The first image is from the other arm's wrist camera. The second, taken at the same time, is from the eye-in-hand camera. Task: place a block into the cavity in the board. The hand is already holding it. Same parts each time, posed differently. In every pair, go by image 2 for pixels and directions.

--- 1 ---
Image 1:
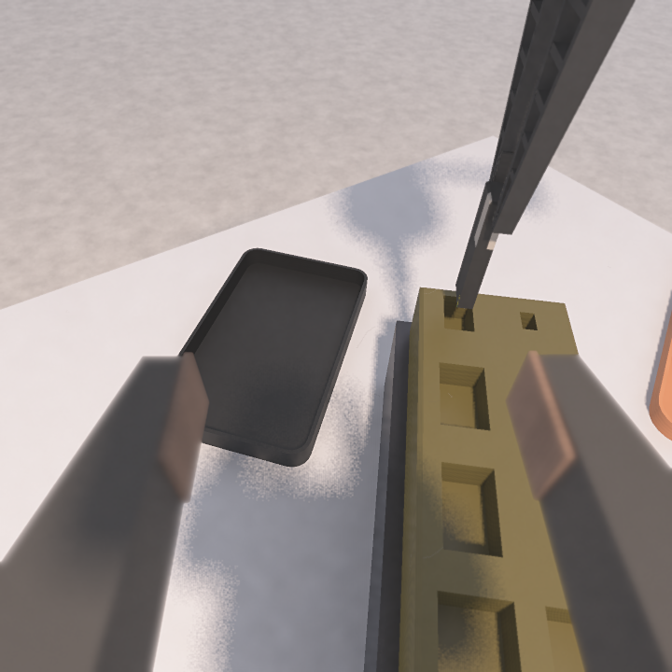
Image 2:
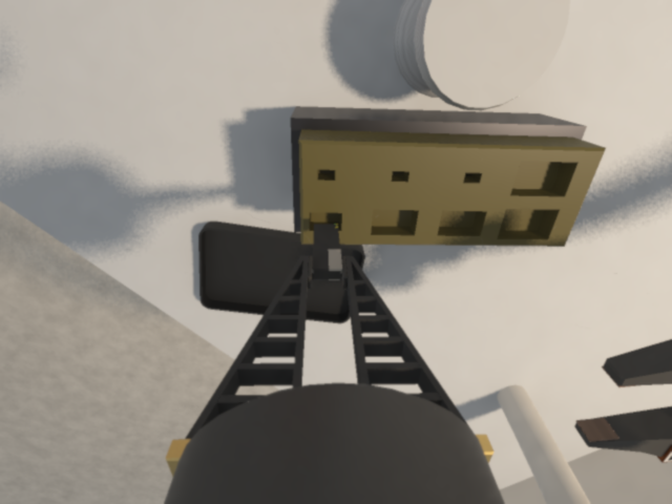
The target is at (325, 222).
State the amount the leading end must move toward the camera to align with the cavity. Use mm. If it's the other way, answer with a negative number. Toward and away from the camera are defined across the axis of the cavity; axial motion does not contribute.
0
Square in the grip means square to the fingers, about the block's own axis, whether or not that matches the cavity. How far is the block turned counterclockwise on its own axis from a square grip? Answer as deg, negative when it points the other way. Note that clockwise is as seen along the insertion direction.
0
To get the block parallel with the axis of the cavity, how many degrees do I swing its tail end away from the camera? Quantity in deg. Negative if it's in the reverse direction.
0
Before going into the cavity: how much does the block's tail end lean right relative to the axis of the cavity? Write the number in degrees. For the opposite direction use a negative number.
0

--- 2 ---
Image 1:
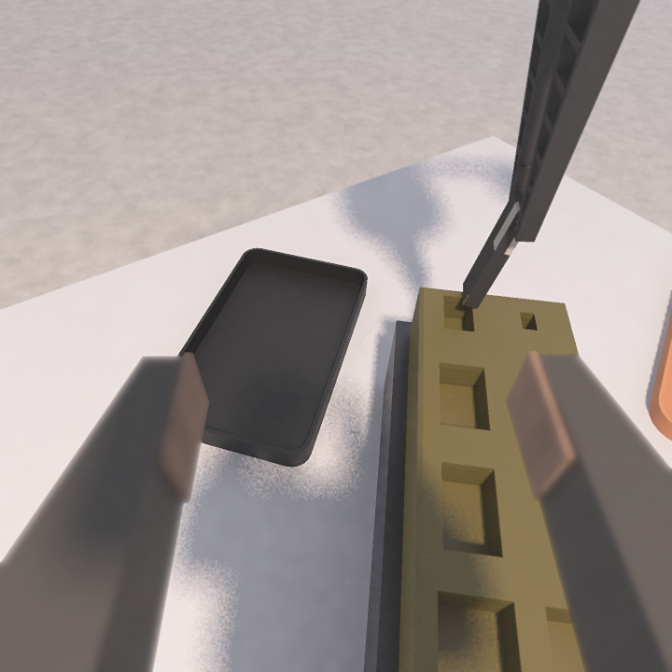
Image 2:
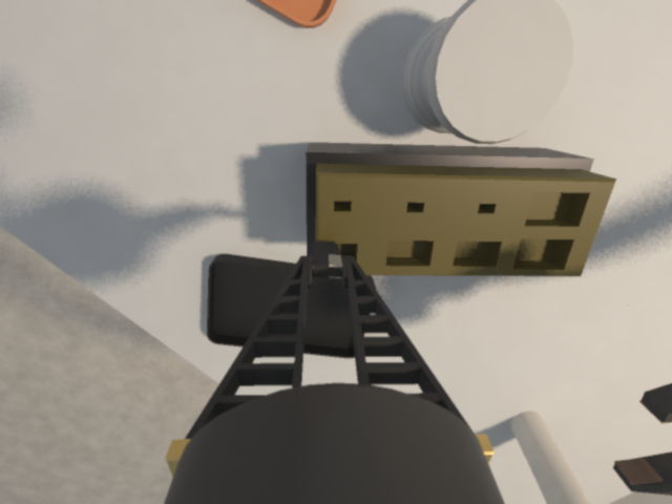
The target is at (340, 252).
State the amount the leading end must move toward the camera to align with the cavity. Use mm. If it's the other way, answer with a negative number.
-7
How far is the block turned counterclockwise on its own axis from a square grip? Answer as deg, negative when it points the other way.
-2
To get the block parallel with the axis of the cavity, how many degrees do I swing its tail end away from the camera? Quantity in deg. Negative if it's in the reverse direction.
9
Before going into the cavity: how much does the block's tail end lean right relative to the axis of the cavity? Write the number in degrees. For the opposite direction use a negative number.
1

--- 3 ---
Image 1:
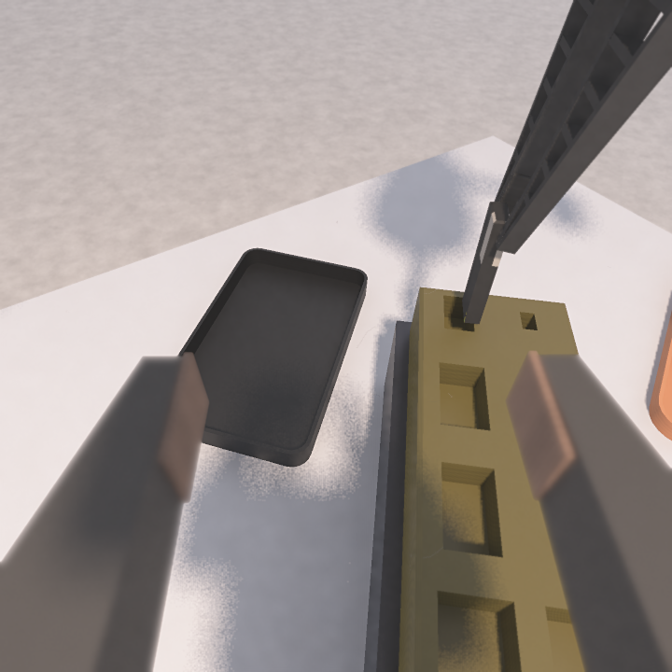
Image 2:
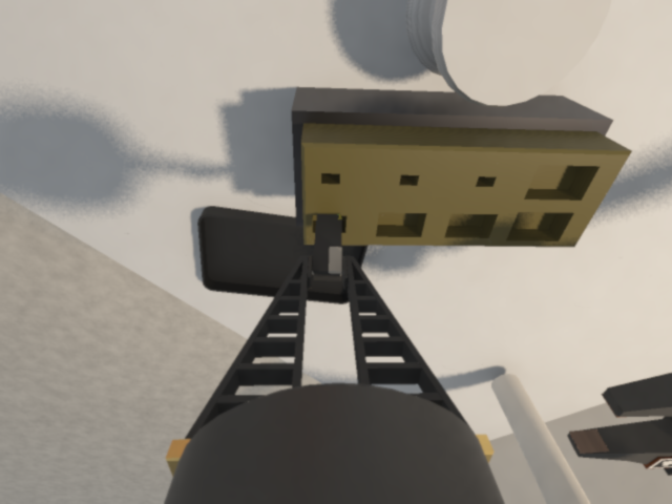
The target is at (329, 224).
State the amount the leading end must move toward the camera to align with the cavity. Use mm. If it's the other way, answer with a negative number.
-6
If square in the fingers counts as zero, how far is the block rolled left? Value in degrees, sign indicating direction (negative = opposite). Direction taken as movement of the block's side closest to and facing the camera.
0
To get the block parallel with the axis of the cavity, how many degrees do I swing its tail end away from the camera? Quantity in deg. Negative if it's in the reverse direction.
-1
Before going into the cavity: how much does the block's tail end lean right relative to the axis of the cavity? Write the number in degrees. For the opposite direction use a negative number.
-2

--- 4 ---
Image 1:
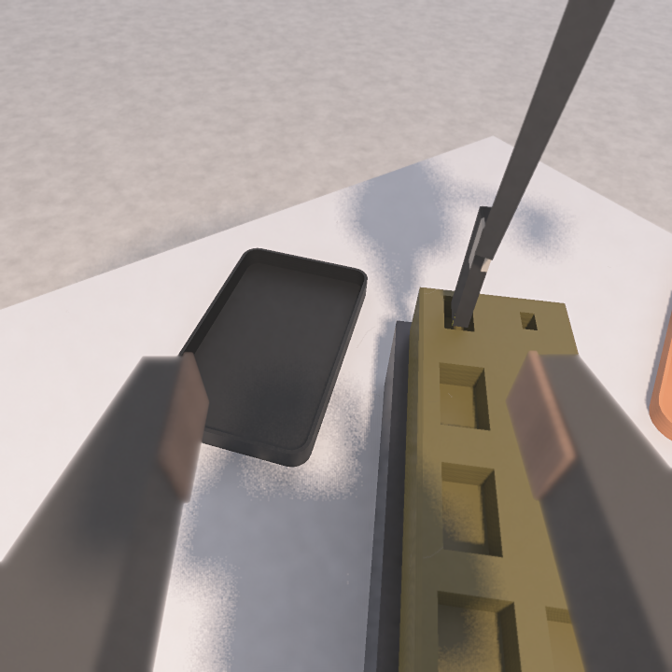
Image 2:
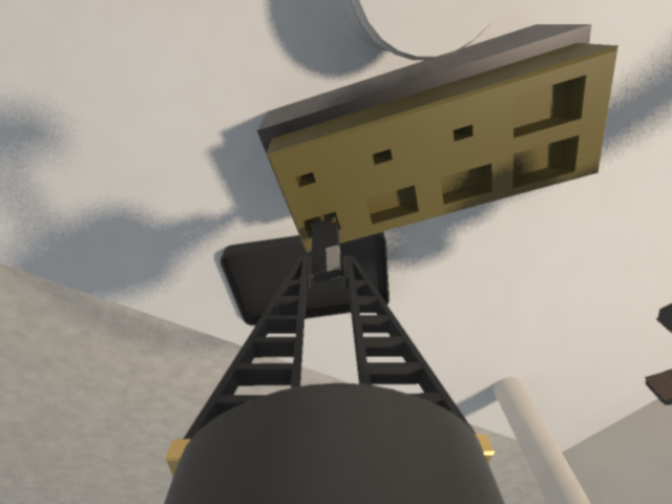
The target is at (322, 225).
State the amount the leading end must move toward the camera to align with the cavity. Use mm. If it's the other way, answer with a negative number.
-1
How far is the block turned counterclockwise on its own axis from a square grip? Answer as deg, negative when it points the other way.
18
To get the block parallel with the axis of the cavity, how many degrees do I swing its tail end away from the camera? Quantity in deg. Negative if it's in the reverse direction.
0
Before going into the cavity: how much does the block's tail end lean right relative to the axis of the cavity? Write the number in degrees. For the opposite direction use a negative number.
0

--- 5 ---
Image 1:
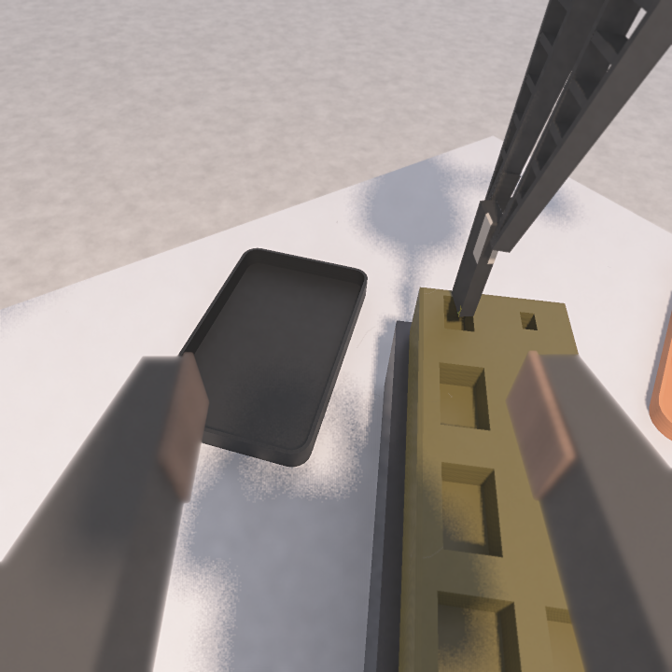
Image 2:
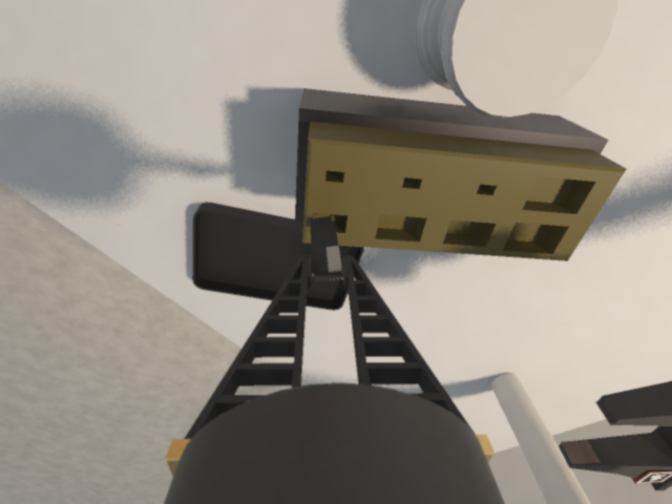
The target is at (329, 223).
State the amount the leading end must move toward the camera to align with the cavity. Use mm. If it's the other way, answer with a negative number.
-2
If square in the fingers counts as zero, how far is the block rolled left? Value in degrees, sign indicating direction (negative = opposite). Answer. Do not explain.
8
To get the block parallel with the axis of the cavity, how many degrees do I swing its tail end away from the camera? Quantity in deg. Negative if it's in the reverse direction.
0
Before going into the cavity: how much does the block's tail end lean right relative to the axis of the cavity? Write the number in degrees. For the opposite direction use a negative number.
3
